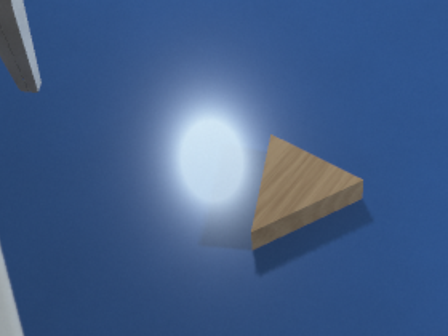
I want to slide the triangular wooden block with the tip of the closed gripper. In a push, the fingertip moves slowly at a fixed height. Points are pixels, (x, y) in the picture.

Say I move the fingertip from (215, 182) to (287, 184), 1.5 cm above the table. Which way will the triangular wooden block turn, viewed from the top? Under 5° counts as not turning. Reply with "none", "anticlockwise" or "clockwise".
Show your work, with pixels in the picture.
In the picture, it goes mostly right.
The center of mass is at (295, 190). Projected to the push's height, it's at (295, 185).
The push's line passes through the center of mass.
Pushing right, through the center of mass, slides it with almost no turn.
Answer: none
